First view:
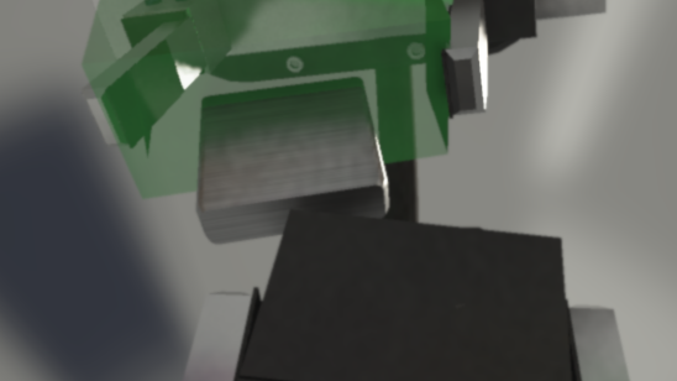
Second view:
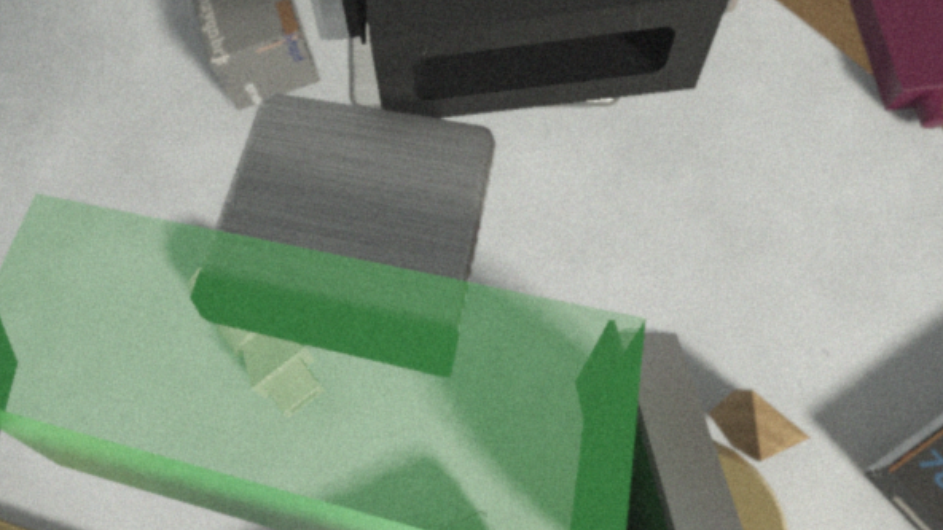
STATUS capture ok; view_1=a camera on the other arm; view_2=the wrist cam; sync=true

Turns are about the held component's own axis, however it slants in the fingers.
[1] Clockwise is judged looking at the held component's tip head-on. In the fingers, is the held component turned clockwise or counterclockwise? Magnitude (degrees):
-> 9 degrees clockwise

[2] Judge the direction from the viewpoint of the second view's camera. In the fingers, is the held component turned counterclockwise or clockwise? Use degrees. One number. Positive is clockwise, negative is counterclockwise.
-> -9

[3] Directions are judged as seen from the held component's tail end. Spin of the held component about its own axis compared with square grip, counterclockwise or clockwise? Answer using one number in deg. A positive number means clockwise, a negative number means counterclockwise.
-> -9

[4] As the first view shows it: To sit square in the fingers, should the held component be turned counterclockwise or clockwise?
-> Counterclockwise

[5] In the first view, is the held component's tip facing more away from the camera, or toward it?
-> Toward
